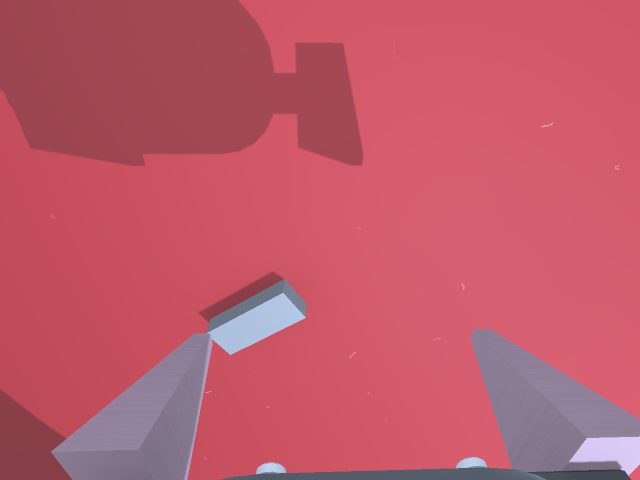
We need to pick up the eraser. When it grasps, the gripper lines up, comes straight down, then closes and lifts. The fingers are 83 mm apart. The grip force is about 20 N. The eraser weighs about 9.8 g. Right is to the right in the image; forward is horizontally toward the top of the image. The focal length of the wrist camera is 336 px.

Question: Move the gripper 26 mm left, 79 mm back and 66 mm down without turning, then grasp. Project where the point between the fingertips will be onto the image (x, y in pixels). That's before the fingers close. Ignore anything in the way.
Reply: (285, 346)

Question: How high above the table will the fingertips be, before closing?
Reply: 2 mm

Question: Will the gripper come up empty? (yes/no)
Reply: yes

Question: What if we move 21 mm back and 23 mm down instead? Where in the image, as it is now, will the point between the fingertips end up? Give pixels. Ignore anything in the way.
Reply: (336, 330)

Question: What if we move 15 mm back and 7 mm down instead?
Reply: (339, 349)

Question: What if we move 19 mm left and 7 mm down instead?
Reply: (284, 320)
